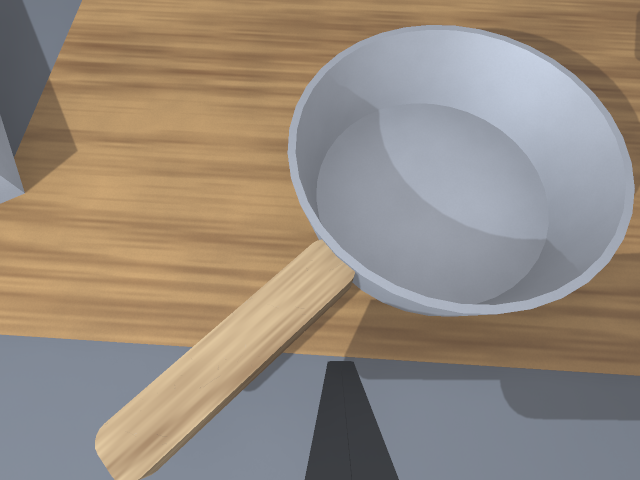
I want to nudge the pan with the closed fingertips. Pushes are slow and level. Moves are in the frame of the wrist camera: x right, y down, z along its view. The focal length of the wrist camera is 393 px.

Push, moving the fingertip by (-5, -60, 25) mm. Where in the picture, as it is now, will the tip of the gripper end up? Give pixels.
(328, 228)

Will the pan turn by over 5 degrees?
Yes
